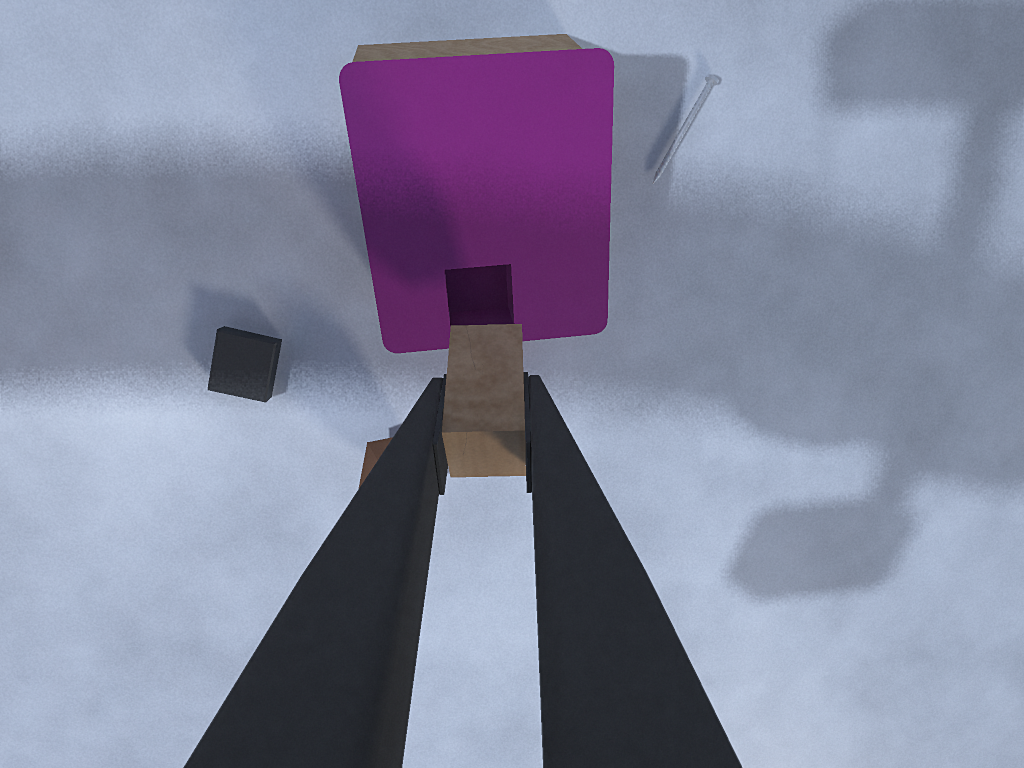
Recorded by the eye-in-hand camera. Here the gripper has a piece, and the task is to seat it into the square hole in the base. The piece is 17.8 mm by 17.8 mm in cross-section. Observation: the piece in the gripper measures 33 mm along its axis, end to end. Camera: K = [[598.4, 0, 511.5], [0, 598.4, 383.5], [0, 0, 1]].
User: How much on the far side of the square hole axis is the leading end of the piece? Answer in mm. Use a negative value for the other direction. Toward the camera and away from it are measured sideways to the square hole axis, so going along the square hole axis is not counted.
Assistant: 6.4
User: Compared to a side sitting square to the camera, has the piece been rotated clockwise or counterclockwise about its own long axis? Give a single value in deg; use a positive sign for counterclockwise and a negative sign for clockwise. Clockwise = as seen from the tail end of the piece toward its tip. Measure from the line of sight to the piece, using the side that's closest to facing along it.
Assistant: 4.3
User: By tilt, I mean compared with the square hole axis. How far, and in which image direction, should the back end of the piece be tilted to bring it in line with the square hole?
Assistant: 9.5° to the right
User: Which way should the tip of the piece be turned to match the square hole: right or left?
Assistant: Left
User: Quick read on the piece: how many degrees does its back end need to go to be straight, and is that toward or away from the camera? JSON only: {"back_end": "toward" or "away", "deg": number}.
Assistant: {"back_end": "toward", "deg": 19.8}
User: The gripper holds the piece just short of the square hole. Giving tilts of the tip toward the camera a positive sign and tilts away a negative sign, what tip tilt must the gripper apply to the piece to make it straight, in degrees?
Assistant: -19.8°
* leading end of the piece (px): [488, 349]
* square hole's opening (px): [480, 298]
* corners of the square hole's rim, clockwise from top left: [444, 269], [511, 264], [514, 325], [450, 331]
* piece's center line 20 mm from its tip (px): [486, 409]
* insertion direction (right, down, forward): [-0.12, -0.46, 0.88]
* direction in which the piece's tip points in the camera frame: [-0.01, -0.75, 0.66]
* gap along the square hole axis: 21.4 mm
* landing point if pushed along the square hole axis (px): [482, 319]
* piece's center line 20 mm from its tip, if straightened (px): [495, 385]
